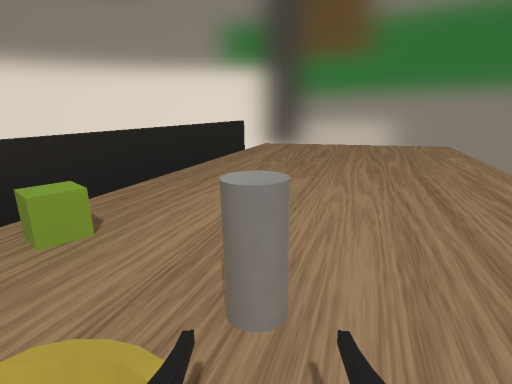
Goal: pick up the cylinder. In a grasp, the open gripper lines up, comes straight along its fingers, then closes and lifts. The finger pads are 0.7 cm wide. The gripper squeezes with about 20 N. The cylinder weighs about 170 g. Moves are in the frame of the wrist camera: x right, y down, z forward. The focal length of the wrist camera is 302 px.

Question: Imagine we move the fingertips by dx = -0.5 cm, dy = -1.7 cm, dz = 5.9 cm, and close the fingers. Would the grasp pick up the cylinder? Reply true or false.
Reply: false
